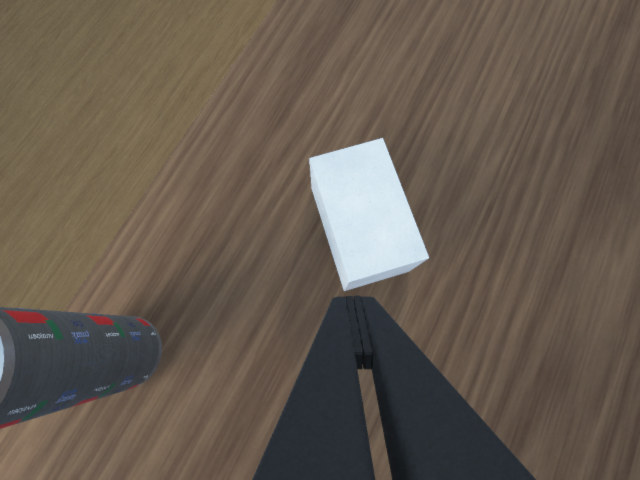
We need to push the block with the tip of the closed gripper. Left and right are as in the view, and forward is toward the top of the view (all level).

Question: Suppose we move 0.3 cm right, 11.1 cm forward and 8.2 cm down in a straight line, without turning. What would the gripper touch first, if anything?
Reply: Nothing
